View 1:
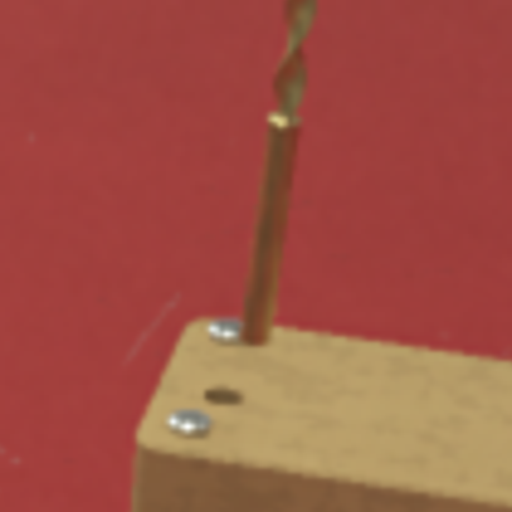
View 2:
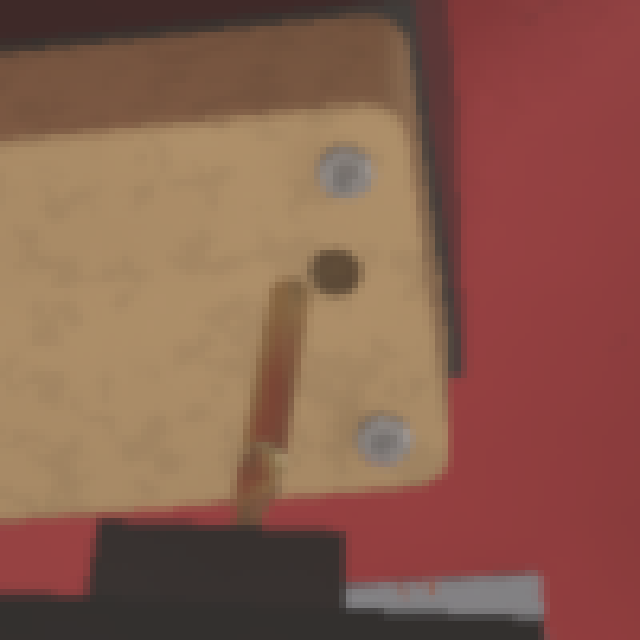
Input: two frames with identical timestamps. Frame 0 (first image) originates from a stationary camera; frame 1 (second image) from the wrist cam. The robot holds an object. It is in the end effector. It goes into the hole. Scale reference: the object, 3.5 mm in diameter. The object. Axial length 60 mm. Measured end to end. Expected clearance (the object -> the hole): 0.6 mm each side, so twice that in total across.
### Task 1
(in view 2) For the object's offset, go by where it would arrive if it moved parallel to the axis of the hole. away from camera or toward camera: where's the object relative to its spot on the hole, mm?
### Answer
toward camera, 2 mm
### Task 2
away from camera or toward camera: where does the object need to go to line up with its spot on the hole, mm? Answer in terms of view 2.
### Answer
away from camera, 2 mm
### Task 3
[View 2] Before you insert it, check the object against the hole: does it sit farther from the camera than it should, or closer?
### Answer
Closer
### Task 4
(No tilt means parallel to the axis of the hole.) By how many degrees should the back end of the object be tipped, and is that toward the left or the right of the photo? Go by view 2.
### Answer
2°, toward the right.
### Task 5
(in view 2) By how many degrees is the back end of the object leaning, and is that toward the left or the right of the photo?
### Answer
2°, toward the left.
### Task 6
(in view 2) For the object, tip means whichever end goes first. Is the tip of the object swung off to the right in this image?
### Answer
Yes.
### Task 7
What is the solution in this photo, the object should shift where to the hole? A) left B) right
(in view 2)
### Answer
B
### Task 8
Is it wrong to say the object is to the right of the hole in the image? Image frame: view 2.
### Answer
Yes
